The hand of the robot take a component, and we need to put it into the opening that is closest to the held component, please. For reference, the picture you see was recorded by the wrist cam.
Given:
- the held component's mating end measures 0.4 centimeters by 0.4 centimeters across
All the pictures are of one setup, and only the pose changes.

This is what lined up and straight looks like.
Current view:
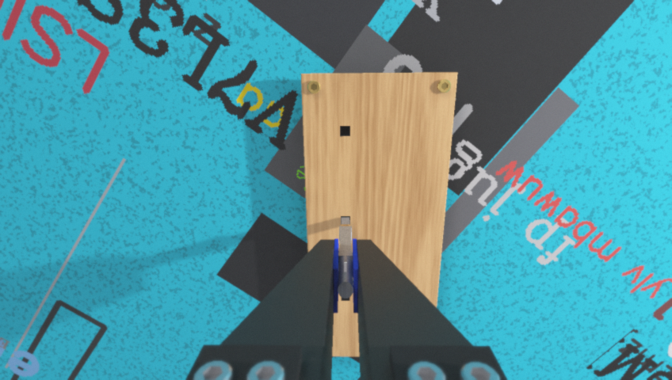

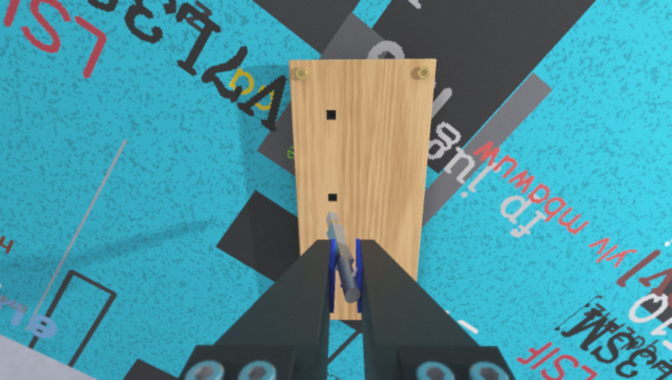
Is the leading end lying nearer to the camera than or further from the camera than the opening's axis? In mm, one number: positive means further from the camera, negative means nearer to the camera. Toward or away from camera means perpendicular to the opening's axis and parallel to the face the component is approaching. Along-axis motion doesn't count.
1

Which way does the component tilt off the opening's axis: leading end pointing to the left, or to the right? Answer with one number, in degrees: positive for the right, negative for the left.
-9

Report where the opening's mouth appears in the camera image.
(332, 197)

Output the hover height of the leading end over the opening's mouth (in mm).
19 mm

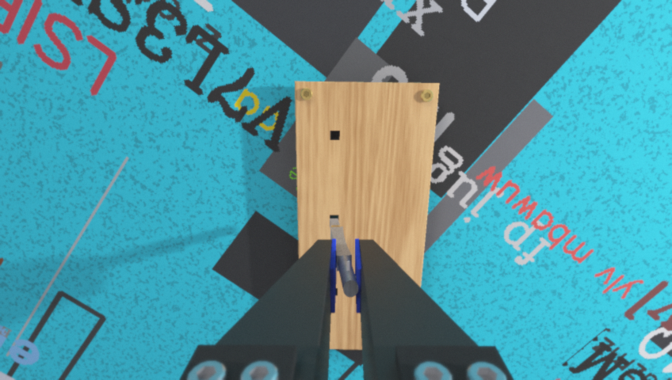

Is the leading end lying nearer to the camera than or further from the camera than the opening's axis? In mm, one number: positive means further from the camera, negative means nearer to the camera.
-3

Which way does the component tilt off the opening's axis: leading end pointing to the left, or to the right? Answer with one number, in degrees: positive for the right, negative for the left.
-7

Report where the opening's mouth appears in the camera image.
(334, 219)

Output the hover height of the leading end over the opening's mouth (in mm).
12 mm

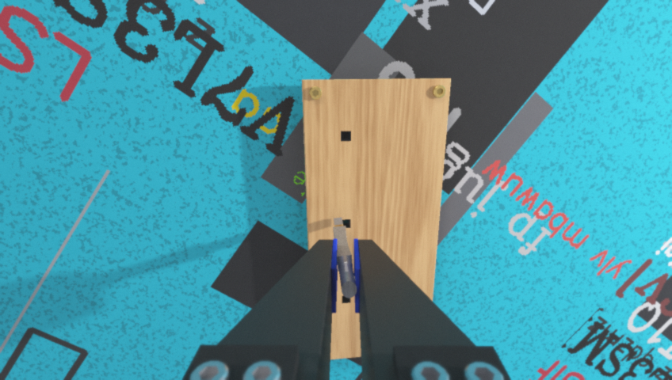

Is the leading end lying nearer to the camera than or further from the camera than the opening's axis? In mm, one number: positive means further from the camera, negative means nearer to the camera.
-3

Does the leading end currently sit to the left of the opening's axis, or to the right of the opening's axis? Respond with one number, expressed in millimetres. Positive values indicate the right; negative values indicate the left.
-3

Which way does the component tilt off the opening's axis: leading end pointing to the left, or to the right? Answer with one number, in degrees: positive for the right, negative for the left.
3

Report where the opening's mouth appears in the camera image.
(346, 223)

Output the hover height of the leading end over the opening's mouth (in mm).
2 mm

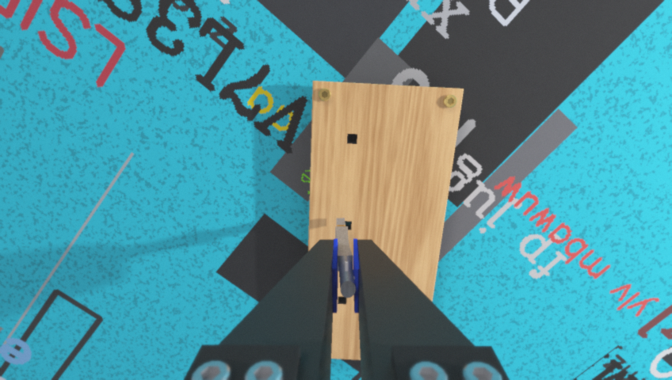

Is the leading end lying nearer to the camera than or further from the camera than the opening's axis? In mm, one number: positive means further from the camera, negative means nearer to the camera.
-4

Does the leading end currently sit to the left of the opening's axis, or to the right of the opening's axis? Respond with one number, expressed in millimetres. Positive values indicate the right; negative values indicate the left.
-3

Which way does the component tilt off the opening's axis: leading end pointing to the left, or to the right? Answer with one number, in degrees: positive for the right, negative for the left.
-3

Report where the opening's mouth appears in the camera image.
(346, 225)

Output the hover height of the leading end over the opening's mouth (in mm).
4 mm

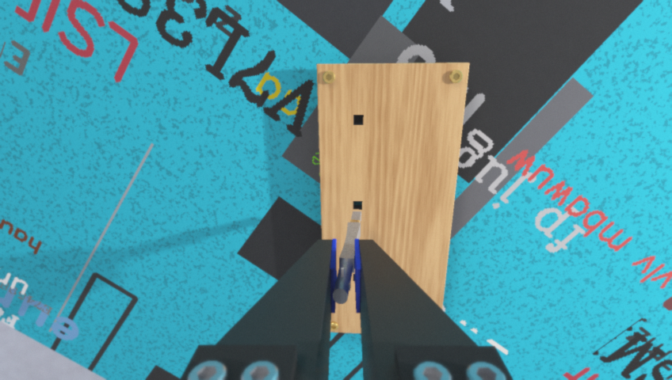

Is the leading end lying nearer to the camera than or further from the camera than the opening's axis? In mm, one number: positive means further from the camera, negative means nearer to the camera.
0

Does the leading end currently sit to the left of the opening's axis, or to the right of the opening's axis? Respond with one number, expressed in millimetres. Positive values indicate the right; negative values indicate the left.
0

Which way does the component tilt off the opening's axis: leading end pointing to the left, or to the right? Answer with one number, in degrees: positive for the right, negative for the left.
3

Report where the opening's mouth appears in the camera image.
(357, 205)

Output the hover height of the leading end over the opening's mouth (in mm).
12 mm

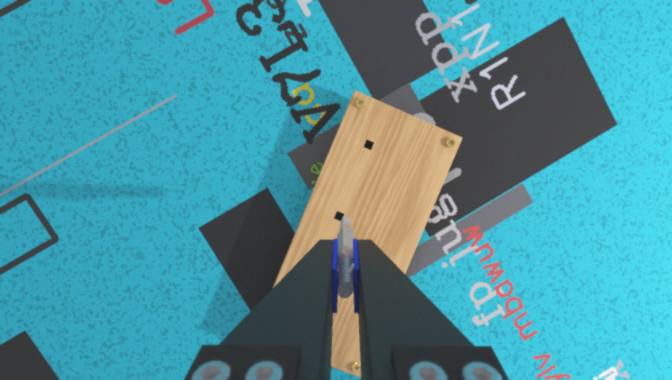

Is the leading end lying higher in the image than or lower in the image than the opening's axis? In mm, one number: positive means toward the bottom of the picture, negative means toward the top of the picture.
-1

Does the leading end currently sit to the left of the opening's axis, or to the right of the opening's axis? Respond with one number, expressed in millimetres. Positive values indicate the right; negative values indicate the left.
1

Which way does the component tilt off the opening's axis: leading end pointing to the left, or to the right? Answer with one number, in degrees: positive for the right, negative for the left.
5

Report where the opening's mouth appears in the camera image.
(339, 216)

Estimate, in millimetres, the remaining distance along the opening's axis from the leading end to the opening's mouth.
Can't tell exactly from nearly end-on: about 22 to 43 mm. A look from the side would help.

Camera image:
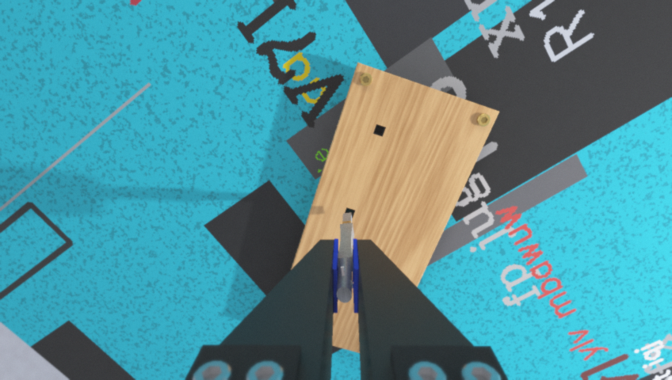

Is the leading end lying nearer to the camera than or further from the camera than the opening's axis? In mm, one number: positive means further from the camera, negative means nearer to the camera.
-1

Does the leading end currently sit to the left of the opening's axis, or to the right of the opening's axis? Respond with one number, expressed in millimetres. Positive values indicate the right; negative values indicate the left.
-1

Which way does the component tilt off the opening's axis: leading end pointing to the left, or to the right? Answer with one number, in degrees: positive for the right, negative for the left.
1

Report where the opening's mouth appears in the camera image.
(349, 212)

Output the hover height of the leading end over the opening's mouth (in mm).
6 mm
